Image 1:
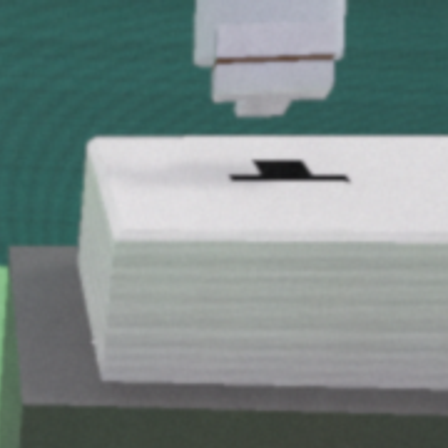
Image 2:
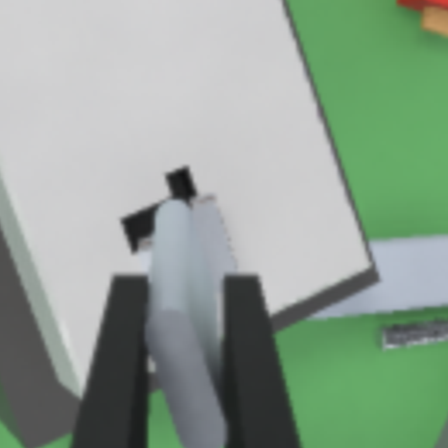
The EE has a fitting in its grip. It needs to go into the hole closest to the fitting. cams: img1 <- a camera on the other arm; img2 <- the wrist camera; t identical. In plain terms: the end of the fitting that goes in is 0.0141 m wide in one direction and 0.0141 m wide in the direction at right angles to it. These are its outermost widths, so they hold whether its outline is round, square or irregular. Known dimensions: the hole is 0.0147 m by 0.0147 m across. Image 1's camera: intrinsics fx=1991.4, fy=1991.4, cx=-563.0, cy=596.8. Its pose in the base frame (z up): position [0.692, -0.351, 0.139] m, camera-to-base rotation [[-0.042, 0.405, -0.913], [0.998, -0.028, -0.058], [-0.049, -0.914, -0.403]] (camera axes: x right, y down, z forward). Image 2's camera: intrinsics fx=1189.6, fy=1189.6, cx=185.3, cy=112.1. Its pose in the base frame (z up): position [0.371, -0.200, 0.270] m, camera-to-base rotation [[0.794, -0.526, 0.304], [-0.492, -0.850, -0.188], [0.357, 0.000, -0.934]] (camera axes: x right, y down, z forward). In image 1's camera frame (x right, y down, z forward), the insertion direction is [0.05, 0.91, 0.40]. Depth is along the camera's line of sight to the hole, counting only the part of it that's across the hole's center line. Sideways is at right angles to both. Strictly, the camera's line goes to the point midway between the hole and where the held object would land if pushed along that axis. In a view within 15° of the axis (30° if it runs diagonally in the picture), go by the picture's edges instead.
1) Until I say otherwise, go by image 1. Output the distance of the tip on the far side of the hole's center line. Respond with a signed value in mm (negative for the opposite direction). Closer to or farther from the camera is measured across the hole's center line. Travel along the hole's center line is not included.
0.0
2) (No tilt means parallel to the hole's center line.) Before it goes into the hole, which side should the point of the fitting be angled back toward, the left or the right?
It should be angled back toward the left.
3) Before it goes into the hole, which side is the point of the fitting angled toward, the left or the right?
It's angled toward the right.
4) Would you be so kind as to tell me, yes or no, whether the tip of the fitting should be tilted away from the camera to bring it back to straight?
Yes
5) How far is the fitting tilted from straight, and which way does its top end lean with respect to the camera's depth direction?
22 degrees, top end away from the camera
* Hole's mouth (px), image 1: (283, 170)
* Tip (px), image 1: (266, 104)
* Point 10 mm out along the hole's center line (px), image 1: (293, 94)
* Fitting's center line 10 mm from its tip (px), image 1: (268, 28)
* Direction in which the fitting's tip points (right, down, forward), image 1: [-0.02, 1.00, 0.03]
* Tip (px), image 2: (185, 243)
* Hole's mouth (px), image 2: (164, 220)
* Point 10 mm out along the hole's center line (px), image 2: (185, 225)
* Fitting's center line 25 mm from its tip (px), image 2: (185, 289)
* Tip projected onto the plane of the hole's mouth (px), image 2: (167, 238)
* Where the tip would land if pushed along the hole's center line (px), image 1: (258, 169)
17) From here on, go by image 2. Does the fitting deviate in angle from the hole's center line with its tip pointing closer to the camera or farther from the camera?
Farther
